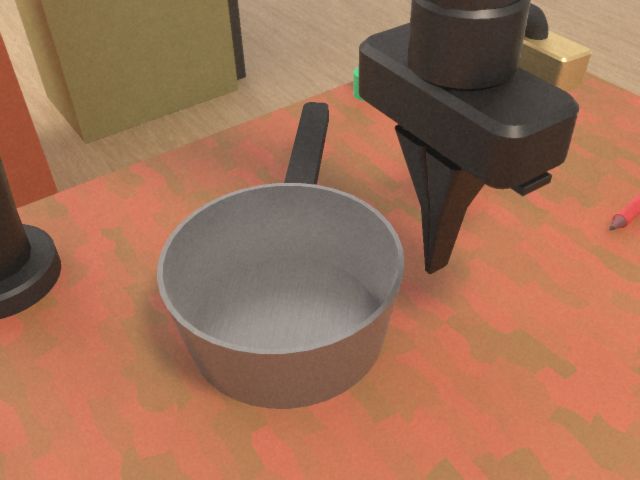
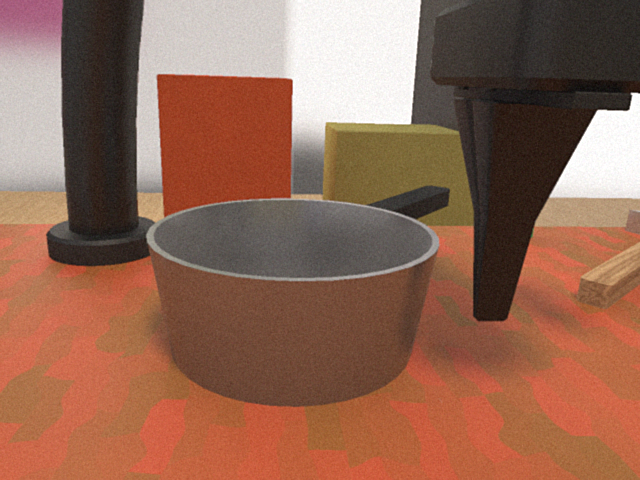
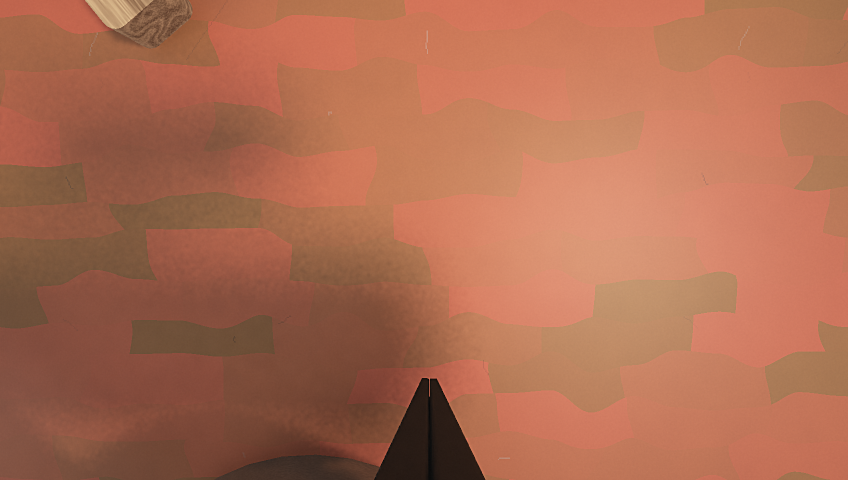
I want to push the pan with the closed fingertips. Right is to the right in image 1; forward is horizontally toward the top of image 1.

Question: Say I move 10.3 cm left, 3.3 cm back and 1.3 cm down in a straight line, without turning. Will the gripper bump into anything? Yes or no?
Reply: Yes
